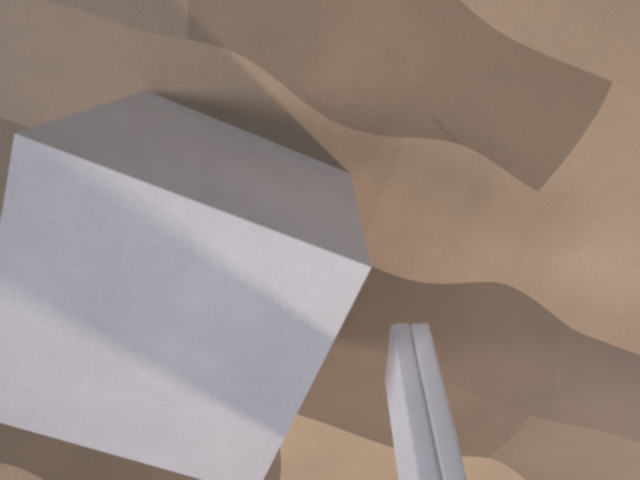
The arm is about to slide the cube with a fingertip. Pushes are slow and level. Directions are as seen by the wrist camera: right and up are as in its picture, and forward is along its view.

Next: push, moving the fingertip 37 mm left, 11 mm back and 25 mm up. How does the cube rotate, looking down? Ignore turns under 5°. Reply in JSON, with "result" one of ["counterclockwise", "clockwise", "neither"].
{"result": "counterclockwise"}

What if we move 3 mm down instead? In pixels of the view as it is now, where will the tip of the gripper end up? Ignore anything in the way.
(405, 365)

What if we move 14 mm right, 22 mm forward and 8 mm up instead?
(439, 305)

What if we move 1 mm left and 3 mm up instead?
(399, 338)

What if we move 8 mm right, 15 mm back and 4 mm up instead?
(458, 350)

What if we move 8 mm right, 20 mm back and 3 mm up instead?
(463, 360)
